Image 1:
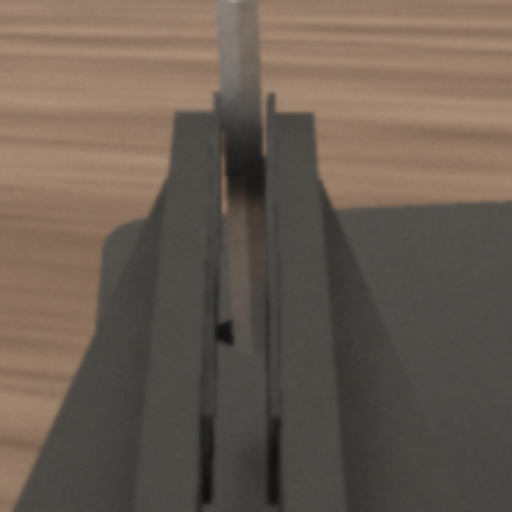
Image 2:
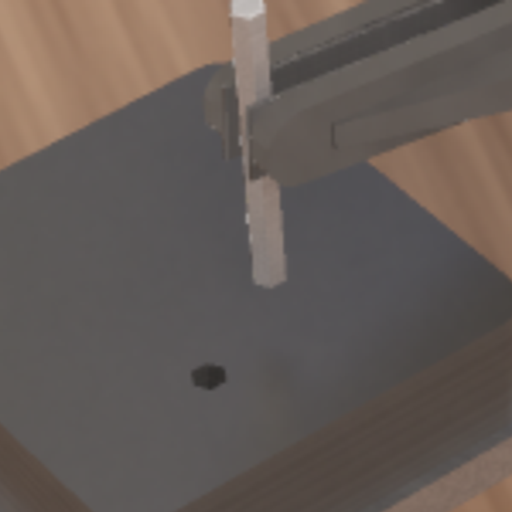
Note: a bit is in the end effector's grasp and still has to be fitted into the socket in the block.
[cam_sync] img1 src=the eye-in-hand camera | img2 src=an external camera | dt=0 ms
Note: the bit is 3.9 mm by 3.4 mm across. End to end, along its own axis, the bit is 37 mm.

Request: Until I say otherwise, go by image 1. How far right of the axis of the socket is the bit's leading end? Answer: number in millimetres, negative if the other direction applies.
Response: +2.0
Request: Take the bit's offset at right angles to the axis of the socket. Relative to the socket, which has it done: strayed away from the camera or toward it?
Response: toward
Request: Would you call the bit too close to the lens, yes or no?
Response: Yes
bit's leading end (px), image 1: [252, 343]
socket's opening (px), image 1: [230, 332]
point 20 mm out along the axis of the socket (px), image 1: [221, 167]
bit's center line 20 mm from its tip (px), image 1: [244, 163]
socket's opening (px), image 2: [209, 376]
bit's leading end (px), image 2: [269, 277]
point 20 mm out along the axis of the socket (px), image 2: [195, 236]
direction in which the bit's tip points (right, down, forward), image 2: [0.03, 0.64, 0.77]
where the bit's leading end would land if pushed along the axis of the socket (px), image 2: [273, 324]
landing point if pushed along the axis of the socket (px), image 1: [254, 399]
